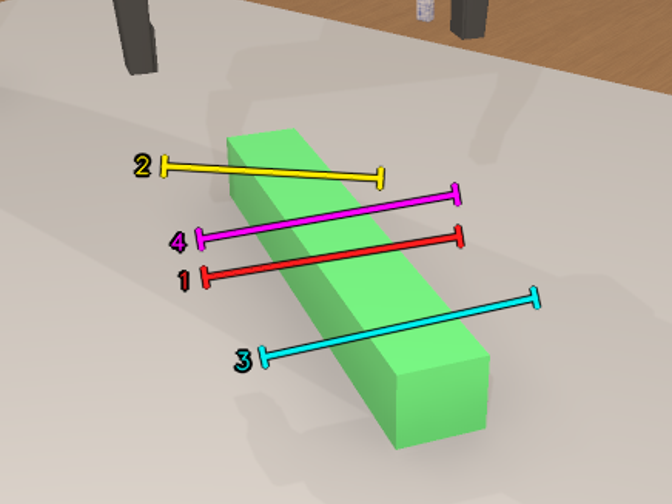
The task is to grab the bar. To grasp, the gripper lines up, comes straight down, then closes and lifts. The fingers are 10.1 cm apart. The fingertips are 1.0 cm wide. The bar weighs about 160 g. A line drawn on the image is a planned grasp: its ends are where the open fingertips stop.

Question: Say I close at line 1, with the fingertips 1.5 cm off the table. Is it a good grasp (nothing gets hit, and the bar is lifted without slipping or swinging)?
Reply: Yes.
